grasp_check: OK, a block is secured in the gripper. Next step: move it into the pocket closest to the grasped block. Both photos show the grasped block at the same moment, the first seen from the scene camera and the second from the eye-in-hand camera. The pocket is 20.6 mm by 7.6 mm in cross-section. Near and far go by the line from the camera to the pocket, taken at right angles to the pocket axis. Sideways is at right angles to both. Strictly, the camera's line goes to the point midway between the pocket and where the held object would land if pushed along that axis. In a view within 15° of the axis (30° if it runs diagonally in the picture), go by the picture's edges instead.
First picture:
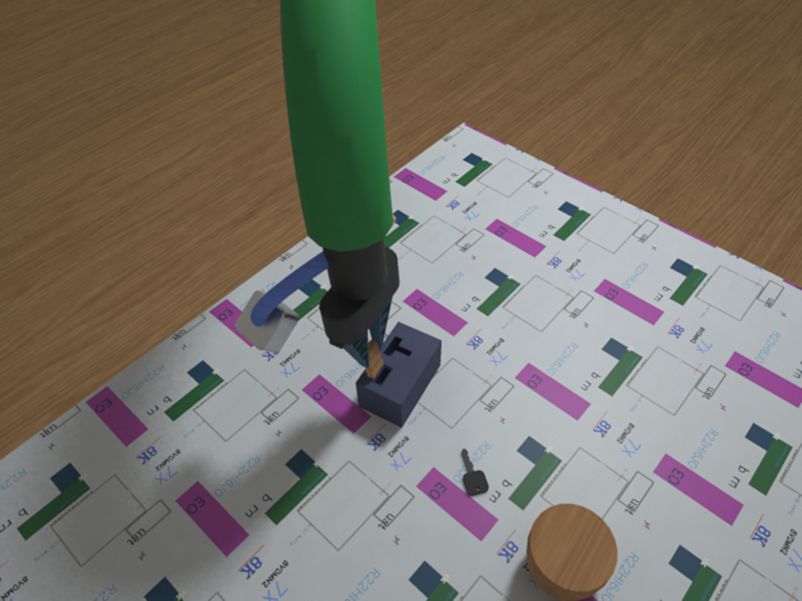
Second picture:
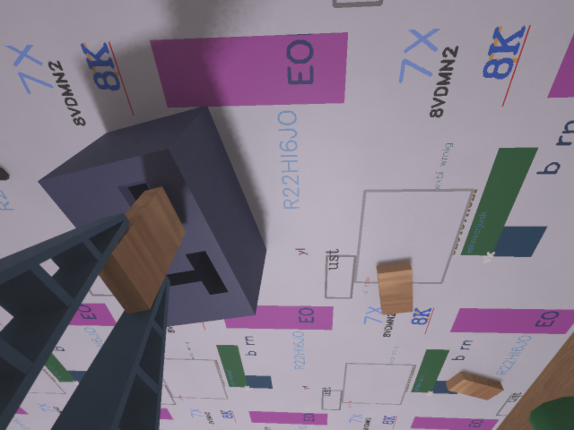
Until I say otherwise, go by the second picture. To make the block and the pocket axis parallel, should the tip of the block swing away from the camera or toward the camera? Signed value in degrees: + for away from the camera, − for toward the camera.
-8
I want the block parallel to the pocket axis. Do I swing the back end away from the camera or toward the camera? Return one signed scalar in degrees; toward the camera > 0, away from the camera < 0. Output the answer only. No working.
-8
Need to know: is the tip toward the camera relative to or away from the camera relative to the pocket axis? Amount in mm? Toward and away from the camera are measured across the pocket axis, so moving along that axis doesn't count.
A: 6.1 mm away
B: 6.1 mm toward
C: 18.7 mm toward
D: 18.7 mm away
B
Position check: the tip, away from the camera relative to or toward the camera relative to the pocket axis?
toward
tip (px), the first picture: [376, 369]
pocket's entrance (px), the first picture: [382, 375]
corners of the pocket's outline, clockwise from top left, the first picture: [384, 366], [390, 369], [380, 384], [374, 381]
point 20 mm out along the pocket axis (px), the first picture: [381, 364]
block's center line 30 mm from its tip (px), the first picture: [370, 353]
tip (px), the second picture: [166, 212]
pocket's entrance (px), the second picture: [148, 210]
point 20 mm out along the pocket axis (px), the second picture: [123, 245]
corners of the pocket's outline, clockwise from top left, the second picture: [124, 189], [143, 185], [170, 230], [153, 233]
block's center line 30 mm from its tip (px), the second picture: [134, 263]
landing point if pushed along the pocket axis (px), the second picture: [168, 208]
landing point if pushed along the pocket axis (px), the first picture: [376, 371]
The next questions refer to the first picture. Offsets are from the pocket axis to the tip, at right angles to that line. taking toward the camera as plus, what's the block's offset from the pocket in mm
-5.1 mm
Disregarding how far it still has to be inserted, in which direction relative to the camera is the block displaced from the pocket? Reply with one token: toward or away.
away
